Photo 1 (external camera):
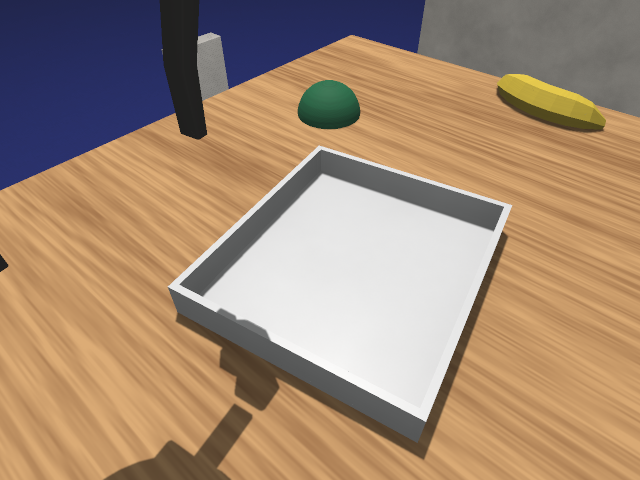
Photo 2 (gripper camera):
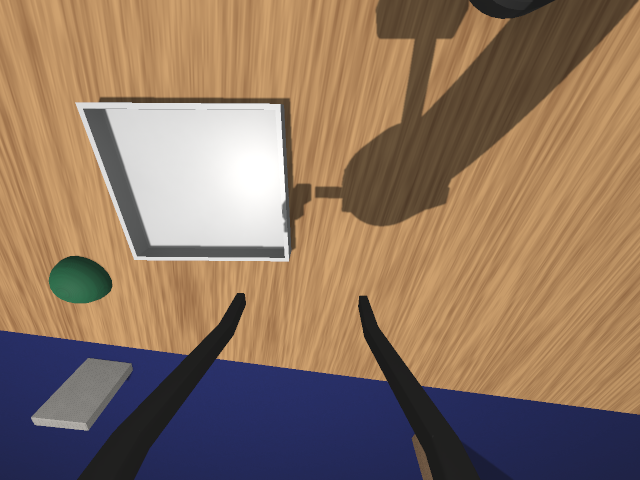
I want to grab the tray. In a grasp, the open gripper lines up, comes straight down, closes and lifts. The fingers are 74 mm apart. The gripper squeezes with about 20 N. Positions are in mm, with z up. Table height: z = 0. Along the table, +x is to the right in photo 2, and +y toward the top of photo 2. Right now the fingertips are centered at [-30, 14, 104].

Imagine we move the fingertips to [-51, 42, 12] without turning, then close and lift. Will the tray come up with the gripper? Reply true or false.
true

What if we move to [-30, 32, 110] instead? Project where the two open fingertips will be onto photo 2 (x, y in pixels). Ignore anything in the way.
[239, 281] and [361, 283]

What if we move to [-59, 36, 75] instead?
[212, 248] and [315, 250]

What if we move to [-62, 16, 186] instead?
[94, 443] and [300, 446]

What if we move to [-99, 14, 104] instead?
[140, 298] and [253, 300]
